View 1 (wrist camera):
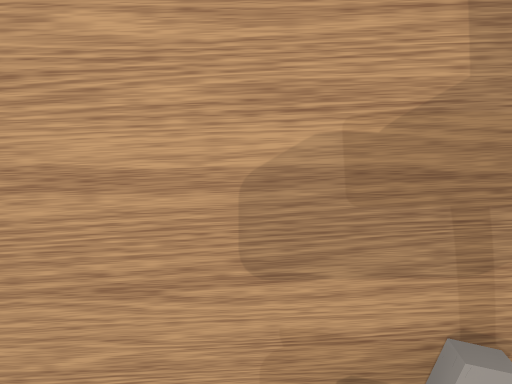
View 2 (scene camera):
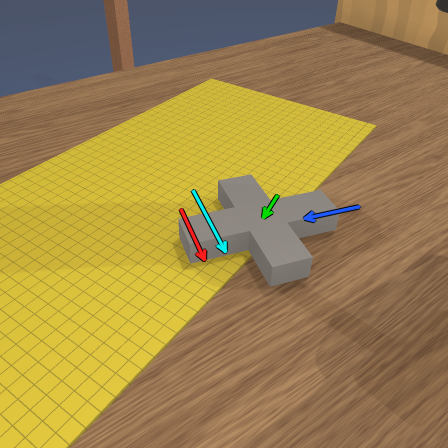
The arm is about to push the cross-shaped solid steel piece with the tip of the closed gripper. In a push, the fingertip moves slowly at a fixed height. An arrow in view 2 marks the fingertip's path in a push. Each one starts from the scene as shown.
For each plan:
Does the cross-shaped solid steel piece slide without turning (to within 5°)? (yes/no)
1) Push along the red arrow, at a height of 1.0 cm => no
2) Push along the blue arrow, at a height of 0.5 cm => yes
